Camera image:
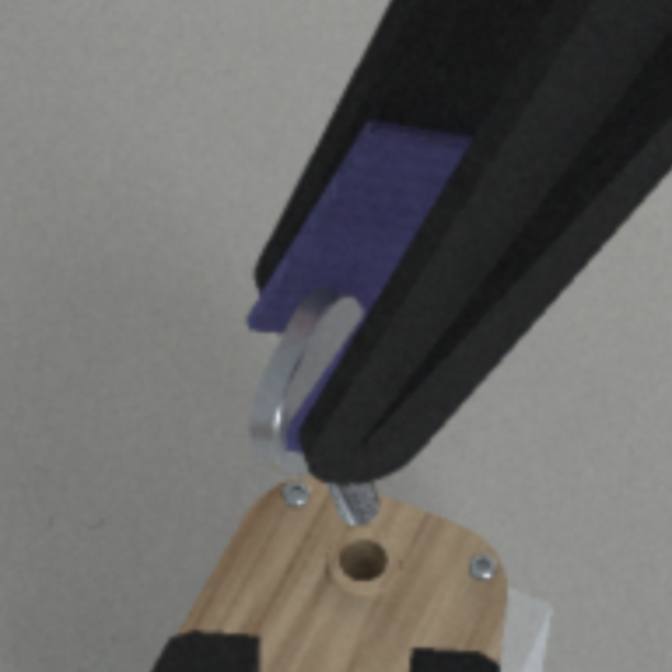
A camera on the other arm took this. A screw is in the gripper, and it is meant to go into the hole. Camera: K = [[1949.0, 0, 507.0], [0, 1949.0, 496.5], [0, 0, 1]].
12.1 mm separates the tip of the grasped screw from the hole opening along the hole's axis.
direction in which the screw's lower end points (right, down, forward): [0.13, 0.49, 0.86]
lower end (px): (360, 508)
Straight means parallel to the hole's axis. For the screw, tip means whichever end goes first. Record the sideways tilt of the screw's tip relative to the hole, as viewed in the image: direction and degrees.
Right, 11°
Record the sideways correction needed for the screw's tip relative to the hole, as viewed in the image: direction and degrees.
Left, 11°
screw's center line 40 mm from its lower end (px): (295, 346)
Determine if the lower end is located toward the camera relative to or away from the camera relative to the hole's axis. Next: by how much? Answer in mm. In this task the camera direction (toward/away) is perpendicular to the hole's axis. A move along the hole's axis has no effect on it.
away, 1.4 mm
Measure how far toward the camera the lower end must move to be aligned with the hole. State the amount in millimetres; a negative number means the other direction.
1.4
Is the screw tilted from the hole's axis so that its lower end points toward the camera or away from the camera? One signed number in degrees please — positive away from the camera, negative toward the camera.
1
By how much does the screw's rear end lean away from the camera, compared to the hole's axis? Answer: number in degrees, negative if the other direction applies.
-1
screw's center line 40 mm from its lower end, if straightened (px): (356, 337)
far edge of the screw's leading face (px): (359, 490)
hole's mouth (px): (363, 560)
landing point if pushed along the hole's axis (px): (360, 551)
